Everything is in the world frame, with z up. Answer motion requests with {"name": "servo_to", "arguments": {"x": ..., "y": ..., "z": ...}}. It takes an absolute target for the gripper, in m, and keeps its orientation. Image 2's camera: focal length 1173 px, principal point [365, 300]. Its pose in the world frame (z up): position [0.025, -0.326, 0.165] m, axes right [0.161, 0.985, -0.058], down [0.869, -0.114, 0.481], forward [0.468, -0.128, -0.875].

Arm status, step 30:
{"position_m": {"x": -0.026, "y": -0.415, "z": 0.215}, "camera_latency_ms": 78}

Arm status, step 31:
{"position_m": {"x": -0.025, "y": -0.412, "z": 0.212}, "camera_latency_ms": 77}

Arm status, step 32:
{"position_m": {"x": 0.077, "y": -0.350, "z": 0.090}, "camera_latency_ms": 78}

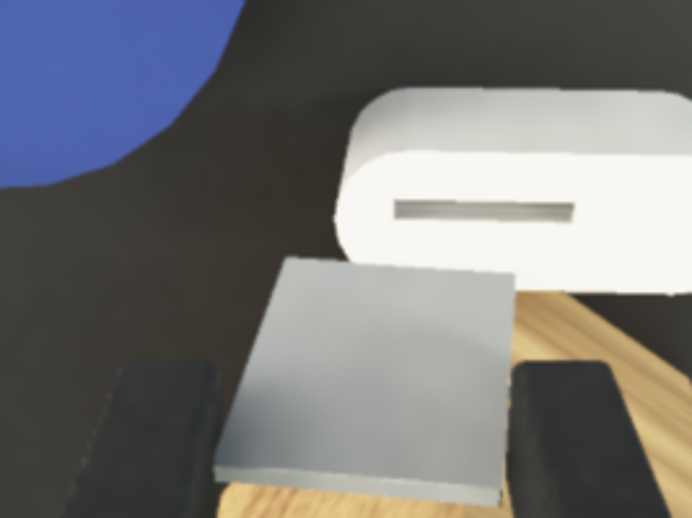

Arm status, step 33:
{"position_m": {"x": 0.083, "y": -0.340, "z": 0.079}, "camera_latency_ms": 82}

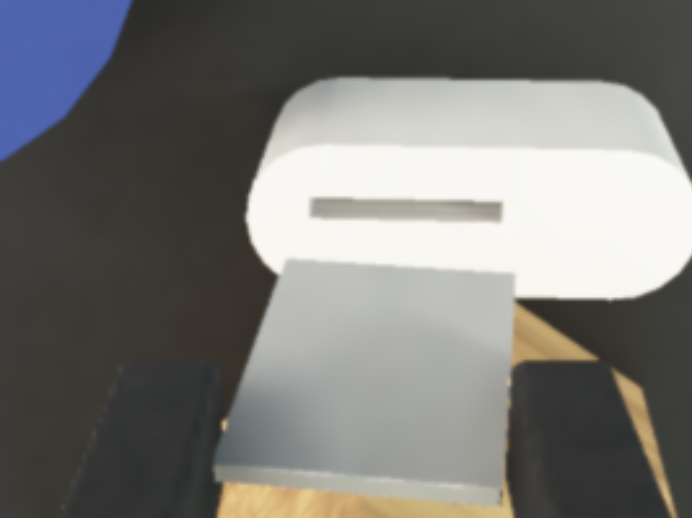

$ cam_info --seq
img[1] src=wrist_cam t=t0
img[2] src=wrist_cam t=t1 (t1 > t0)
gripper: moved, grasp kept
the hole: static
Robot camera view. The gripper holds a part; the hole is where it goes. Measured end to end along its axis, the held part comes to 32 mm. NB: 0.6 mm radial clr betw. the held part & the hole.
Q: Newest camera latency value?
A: 82 ms
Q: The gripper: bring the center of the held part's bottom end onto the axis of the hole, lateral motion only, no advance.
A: {"name": "servo_to", "arguments": {"x": 0.089, "y": -0.341, "z": 0.079}}
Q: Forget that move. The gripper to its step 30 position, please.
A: {"name": "servo_to", "arguments": {"x": -0.026, "y": -0.415, "z": 0.215}}
